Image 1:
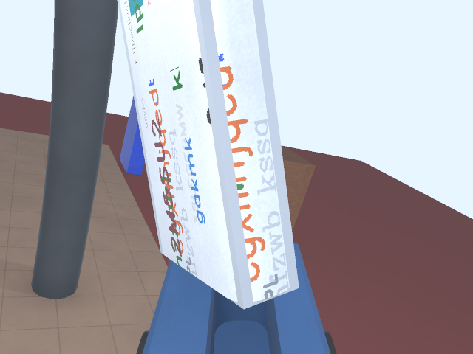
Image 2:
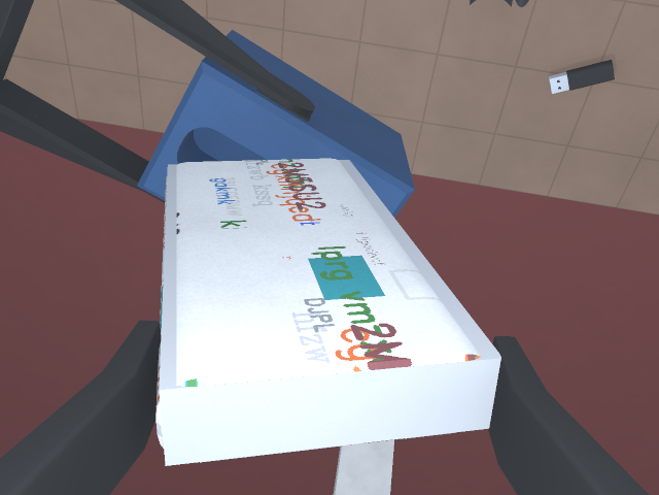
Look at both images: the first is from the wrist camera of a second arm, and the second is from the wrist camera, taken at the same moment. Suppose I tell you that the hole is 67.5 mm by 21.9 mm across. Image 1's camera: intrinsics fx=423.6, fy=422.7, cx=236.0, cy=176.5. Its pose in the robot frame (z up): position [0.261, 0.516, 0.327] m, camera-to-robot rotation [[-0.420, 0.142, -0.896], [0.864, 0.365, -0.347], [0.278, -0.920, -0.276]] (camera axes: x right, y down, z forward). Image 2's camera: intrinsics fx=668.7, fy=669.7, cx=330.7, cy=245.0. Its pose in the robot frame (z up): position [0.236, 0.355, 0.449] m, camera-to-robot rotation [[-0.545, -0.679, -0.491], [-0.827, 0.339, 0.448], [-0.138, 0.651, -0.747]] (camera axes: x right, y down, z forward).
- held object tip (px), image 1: (218,267)
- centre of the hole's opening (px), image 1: (242,309)
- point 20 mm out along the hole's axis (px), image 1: (242,256)
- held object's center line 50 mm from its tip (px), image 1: (193,108)
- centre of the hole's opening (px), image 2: (261,187)
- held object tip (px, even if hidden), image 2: (259,184)
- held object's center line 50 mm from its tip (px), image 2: (278,242)
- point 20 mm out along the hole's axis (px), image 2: (254,208)
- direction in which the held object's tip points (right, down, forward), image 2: [-0.21, -0.41, 0.89]
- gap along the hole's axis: 17.5 mm
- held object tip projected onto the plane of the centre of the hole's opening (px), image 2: (264,167)
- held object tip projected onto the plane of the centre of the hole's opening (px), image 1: (219,314)
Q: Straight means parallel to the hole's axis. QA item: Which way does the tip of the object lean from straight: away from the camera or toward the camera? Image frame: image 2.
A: The tip leans 6° away from the camera.
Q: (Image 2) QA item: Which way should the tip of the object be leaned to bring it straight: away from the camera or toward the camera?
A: The tip should be leaned 6° toward the camera.
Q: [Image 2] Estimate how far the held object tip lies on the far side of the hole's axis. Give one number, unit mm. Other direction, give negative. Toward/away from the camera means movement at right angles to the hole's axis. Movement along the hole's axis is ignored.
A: -8.1
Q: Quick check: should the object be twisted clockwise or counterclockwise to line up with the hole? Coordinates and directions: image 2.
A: clockwise
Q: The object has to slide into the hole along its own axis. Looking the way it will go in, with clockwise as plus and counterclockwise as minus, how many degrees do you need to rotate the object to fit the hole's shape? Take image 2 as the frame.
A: +29°
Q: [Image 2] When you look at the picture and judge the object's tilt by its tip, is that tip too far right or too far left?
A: The tip is too far left.
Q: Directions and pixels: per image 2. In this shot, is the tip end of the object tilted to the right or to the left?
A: It's tilted to the left.
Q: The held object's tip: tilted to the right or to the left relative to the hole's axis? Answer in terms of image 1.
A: right
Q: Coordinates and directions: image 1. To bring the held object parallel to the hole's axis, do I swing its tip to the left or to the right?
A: left
